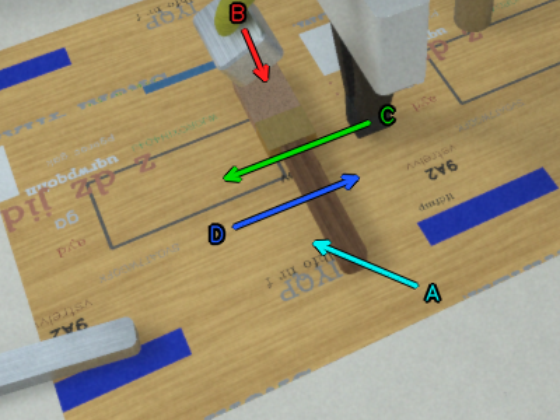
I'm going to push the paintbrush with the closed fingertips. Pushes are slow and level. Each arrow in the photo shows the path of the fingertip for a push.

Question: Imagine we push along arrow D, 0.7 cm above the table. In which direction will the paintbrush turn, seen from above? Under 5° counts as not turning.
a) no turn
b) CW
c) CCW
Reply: c
